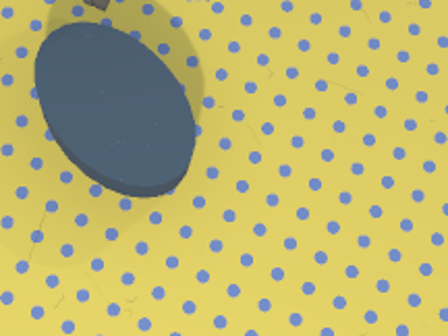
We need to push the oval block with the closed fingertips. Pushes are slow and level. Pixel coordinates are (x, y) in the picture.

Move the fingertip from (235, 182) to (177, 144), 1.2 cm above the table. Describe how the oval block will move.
It slides along with almost no turn.
